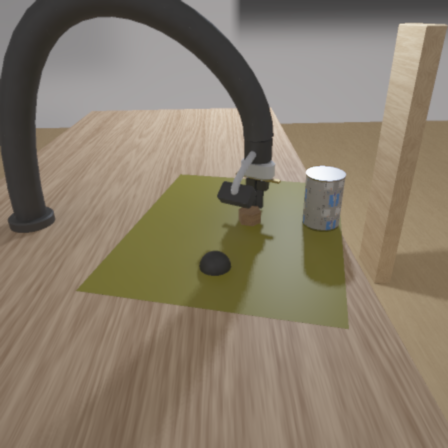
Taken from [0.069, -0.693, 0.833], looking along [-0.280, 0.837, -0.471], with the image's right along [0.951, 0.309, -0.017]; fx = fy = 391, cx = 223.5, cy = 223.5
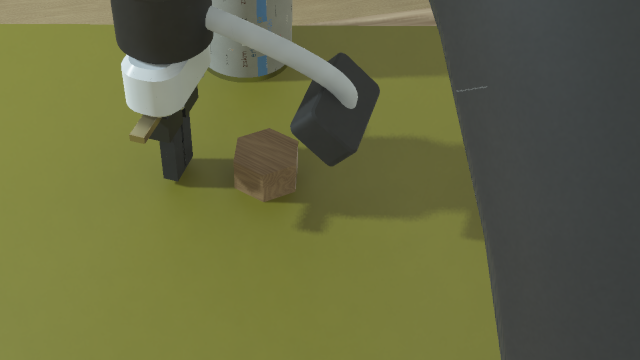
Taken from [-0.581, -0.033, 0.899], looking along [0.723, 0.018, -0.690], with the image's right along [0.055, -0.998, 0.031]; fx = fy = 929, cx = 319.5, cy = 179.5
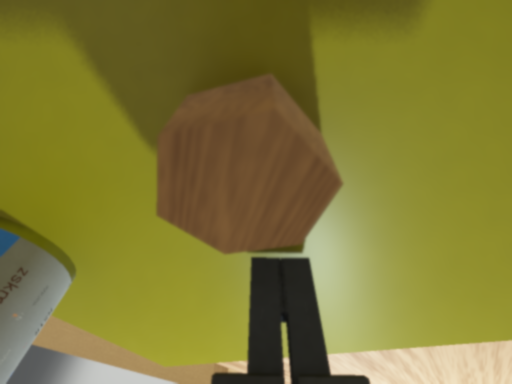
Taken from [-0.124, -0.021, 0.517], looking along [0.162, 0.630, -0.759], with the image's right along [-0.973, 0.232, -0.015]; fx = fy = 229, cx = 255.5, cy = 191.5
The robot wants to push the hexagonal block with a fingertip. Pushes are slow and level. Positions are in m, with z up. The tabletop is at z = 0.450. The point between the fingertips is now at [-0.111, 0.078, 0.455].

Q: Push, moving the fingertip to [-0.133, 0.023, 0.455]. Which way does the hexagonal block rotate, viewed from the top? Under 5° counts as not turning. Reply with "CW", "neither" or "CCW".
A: CCW
